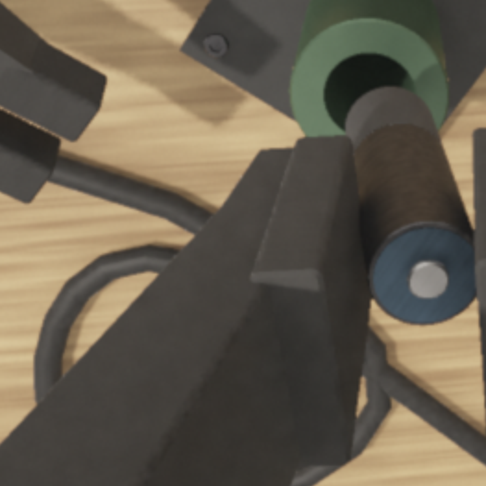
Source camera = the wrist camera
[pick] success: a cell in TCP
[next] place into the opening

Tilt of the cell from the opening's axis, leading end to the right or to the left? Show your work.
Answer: Leading end at [389, 128]
50 mm back along its center line: [427, 276]
If it were straight, that would be at [390, 288]
The difference has a component of 36.2 px to the right
At about 8.38 px/mm, that's 36.2 / 8.38 = 4.3 mm
Its rear end leans asin(4.3 / 50) = 5° that way, so its leading end points to the left
Answer: Left

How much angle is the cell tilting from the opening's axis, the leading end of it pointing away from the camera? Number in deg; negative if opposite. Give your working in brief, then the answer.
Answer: If it were straight, the cell would be seen about 22° from end-on
It's seen about 21° from end-on
Its rear end leans 22 - 21 = 1° nearer to the camera, so its leading end points further from the camera
Answer: 1

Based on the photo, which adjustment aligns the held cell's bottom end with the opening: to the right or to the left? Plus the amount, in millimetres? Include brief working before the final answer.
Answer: Leading end at [389, 128], opening at [370, 96]
Gap along the axis ≈ 15.4 mm
Pushed straight in, it lands at [389, 94]
Its miss has a component of 19.6 px to the right
Scale that way ≈ 5.8 px/mm
Offset = 19.6 / 5.8 = 3.4 mm
Answer: Left, 3.4 mm

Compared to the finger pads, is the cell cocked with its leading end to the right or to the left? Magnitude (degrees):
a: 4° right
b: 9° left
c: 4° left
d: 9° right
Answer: b

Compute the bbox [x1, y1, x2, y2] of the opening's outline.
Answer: [323, 52, 416, 139]

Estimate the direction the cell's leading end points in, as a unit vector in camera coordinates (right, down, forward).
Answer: [-0.20, -0.45, 0.87]

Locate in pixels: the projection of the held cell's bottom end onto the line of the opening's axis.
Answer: [368, 131]
